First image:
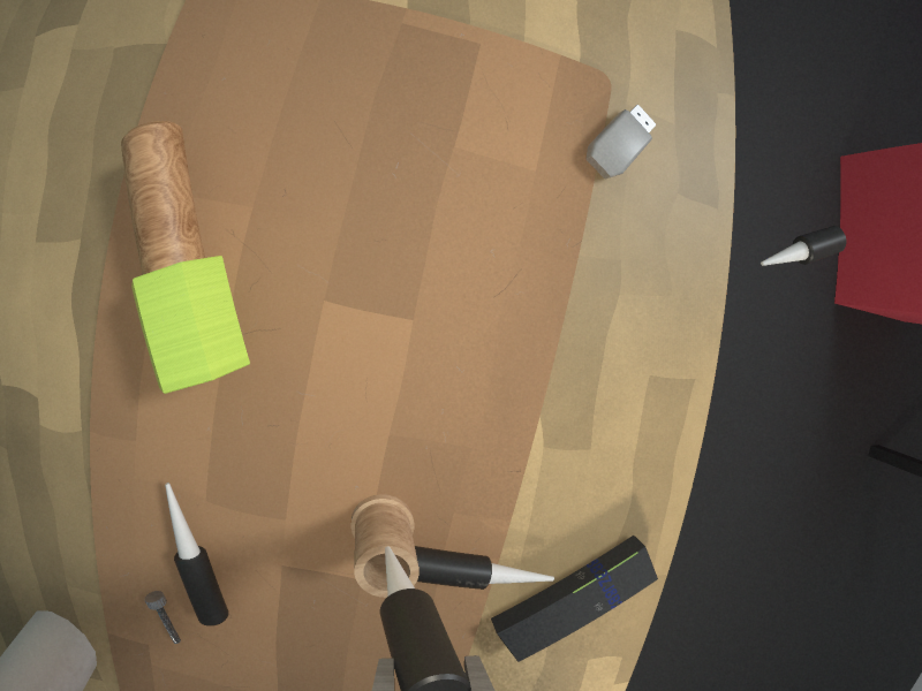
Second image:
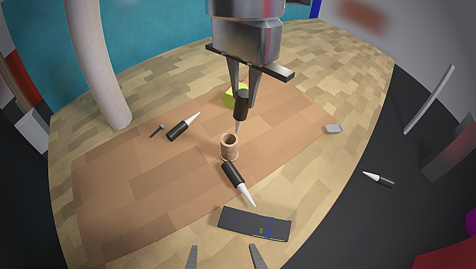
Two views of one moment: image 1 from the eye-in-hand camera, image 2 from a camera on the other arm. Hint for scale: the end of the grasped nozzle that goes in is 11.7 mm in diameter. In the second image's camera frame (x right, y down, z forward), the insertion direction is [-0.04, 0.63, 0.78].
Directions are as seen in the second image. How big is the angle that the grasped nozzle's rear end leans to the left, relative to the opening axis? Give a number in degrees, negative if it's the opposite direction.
-4
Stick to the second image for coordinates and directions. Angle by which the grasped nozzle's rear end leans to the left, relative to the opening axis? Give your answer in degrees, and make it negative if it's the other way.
-4
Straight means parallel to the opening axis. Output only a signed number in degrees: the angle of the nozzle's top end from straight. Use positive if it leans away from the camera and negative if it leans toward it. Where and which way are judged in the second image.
-4
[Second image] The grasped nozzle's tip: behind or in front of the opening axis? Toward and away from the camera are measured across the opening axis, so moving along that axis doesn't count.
Behind
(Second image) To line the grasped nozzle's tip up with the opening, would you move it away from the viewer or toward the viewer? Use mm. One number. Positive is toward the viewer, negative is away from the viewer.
9.6
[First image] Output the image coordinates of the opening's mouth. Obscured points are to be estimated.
[386, 572]
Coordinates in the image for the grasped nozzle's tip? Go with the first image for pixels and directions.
[387, 548]
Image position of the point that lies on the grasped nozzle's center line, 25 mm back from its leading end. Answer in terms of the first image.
[399, 584]
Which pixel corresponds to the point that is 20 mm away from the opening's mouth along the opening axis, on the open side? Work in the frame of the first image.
[389, 601]
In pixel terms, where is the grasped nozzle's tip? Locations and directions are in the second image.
[236, 132]
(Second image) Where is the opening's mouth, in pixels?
[229, 139]
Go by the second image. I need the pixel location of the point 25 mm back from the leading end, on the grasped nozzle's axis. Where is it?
[238, 122]
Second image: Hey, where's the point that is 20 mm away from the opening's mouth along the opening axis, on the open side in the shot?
[229, 130]
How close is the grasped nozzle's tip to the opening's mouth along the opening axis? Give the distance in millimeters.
3.1 mm
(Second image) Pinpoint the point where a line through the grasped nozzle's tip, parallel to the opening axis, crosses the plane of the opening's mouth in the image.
[236, 134]
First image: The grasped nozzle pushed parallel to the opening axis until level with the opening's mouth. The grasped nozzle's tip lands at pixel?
[387, 544]
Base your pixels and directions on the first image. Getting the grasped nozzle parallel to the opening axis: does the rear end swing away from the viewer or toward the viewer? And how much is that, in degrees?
0 degrees
